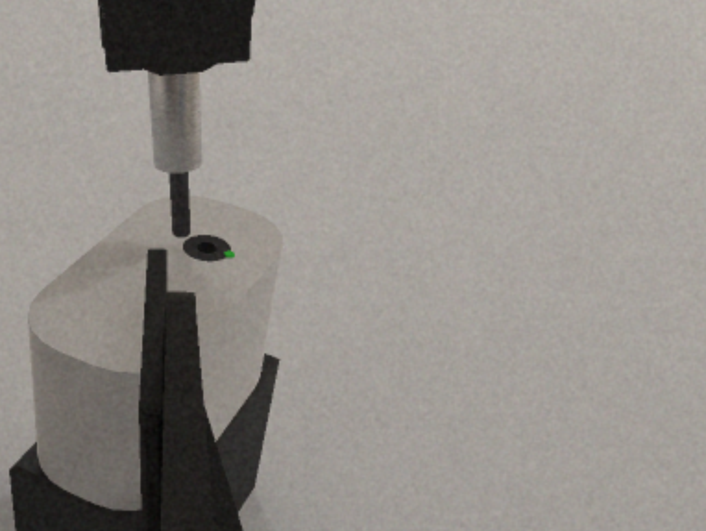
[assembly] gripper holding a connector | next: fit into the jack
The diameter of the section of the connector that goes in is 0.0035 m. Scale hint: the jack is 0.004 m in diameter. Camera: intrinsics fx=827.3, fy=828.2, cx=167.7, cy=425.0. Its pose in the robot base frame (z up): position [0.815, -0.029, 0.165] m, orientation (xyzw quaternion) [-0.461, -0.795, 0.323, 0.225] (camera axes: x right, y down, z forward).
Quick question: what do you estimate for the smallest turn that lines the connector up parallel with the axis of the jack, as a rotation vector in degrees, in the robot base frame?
[-8, 1, 0]
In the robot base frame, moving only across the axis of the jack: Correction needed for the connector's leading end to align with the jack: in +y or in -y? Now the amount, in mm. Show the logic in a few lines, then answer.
Move right ≈ 5.0 mm, along [-0.41, 0.91, 0.00]
Move away from the camera ≈ 0.9 mm, along [-0.91, -0.41, 0.00]
y: 5.0 × 0.91 + 0.9 × -0.41 = 4.2 mm
=> +y, 4.2 mm
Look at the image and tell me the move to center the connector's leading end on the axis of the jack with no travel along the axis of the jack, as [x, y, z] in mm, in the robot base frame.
[-2.9, 4.2, 0.0]
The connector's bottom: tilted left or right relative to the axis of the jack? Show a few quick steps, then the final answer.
Bottom at (181,235)
20 mm back along its center line: (176,129)
If it were straight, that would be at (189,133)
The difference has a component of 13.8 px left
At about 5.75 px/mm, that's 13.8 / 5.75 = 2.4 mm
Its rear end leans asin(2.4 / 20) = 7° that way, so its bottom points right
=> Right
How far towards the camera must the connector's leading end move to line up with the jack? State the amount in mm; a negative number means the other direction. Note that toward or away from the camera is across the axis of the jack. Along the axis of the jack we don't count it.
-0.9
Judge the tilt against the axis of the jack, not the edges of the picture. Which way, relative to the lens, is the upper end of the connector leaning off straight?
Away from the lens
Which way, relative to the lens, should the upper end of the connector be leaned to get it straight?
Toward the lens
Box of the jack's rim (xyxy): [196, 242, 217, 253]
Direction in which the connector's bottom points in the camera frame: [0.06, 0.77, 0.63]
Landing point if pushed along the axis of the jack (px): (180,248)
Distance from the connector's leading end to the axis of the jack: 5.1 mm
